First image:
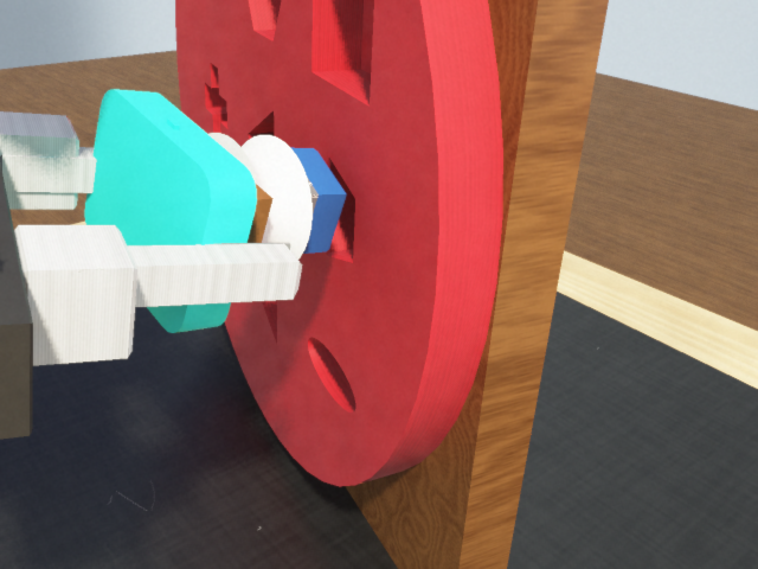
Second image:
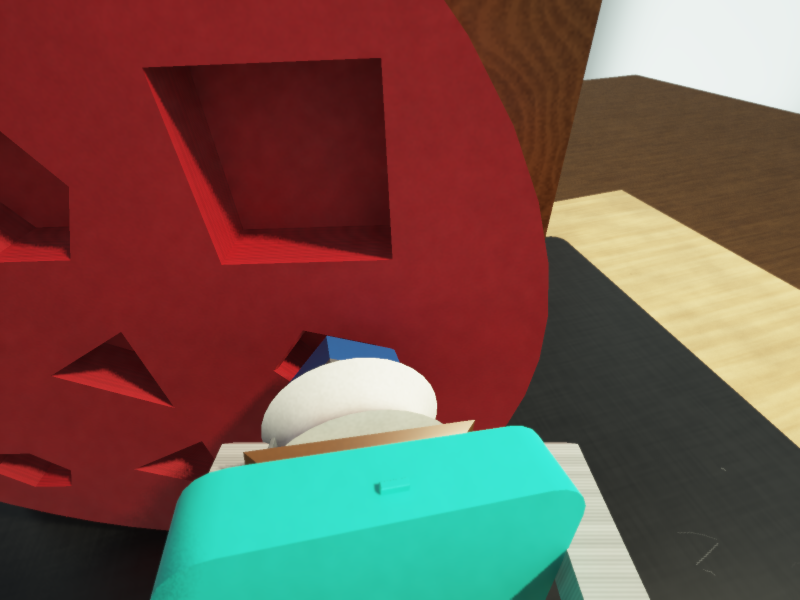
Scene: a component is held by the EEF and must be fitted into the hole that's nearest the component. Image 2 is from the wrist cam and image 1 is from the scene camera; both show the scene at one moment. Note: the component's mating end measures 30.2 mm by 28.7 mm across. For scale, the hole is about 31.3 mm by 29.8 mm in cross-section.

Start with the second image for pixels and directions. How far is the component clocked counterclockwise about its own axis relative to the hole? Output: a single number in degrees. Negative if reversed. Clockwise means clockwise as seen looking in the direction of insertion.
-7.9
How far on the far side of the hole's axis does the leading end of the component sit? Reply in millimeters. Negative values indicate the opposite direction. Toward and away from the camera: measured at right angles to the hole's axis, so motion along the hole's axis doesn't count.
-8.7
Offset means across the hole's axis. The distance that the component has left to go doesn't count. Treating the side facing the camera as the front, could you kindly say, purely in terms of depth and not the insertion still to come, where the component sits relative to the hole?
In front of it
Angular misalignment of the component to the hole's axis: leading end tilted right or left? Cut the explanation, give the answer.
Left
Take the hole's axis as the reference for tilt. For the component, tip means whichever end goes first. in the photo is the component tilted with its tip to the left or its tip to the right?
left
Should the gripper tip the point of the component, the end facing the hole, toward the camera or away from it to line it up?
Toward the camera
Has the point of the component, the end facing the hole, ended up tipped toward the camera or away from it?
Away from it
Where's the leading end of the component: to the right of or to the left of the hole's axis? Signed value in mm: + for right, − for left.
+4.3
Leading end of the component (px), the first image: (313, 202)
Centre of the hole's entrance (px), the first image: (334, 214)
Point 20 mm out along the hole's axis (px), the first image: (274, 222)
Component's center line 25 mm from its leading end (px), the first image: (242, 204)
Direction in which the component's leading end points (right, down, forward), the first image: [0.72, -0.09, 0.68]
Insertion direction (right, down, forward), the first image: [0.89, -0.17, 0.42]
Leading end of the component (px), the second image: (344, 379)
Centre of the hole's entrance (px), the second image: (331, 369)
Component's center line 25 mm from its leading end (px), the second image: (359, 452)
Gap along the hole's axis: 9.8 mm
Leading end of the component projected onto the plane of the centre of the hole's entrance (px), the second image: (348, 352)
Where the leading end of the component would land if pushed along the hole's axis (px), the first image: (343, 198)
